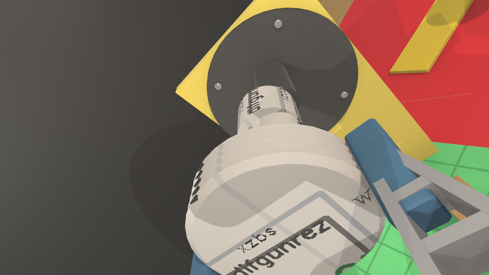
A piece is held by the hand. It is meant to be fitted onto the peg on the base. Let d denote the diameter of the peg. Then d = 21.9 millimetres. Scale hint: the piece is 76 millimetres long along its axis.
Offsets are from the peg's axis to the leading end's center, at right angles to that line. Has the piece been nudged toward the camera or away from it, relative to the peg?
Toward it
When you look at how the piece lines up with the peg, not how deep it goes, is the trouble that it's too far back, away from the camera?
No
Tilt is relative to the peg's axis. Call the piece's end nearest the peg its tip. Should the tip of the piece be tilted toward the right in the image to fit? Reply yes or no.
no
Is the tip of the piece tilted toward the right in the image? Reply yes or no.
yes
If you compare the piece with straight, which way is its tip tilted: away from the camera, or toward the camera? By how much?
Away from the camera, 3 degrees
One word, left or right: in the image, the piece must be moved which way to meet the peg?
right
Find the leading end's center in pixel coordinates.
(267,112)
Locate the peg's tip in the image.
(280,106)
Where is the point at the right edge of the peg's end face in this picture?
(296,101)
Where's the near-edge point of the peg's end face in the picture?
(276,92)
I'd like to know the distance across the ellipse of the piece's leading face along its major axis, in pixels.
58 px
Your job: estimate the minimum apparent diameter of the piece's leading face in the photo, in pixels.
51 px
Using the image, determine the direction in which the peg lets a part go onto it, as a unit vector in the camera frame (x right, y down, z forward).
[-0.06, -0.57, 0.82]
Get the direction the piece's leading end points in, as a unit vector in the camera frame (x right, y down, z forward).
[0.00, -0.54, 0.84]
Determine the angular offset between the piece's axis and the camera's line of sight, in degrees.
28°
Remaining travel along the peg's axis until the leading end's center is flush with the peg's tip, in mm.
11 mm
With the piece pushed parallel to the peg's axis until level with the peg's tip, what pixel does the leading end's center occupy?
(264,102)
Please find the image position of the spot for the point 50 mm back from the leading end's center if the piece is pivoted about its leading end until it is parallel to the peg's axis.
(284,181)
